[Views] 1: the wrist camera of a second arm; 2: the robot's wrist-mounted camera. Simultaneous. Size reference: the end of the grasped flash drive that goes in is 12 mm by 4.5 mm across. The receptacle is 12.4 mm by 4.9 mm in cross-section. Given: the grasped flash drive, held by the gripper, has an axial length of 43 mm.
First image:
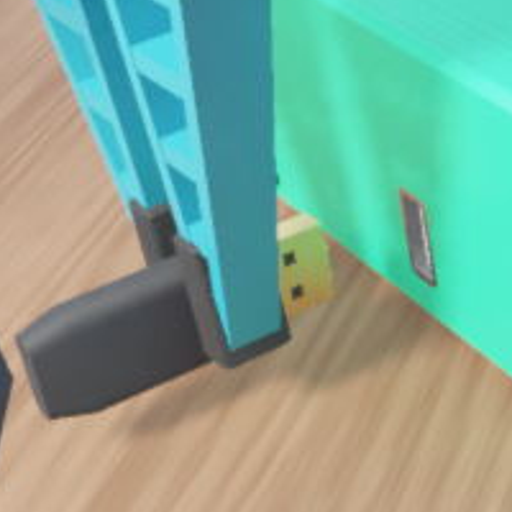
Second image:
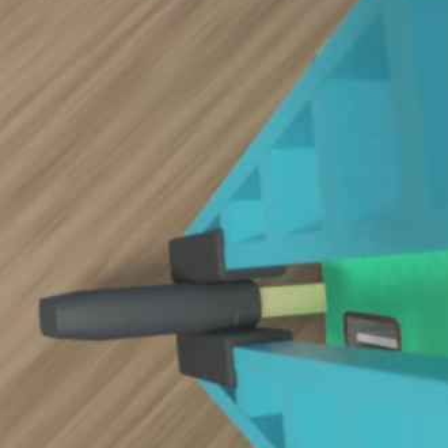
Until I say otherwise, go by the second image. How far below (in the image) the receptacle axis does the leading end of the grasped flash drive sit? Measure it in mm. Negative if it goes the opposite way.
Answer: -7.2
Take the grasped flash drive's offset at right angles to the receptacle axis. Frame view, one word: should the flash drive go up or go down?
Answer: down
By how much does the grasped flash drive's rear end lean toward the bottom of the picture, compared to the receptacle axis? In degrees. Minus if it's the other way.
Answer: -1
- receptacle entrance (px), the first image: (418,238)
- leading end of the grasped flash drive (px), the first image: (322,254)
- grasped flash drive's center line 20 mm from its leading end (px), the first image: (191,310)
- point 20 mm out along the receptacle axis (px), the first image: (292,295)
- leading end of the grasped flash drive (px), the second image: (305,297)
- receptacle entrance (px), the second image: (371,335)
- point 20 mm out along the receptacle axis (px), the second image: (263,347)
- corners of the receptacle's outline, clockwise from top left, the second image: (346,316), (395,324), (397,355), (348,345)
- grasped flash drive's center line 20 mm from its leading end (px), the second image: (191,306)
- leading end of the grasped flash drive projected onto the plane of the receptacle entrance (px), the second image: (365,291)
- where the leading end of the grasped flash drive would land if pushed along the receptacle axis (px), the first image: (392,223)
